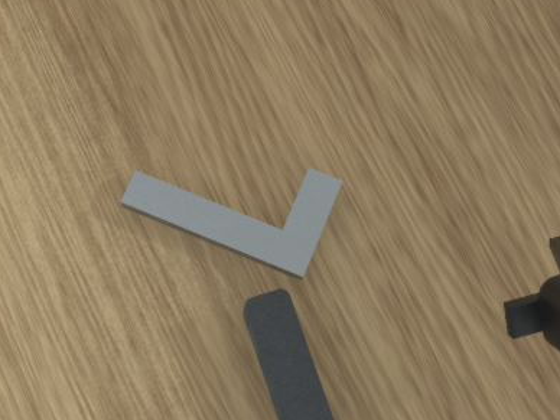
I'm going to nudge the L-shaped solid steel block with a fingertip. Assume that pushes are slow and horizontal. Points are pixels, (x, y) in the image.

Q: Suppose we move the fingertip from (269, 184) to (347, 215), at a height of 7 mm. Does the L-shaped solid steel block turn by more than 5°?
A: Yes.
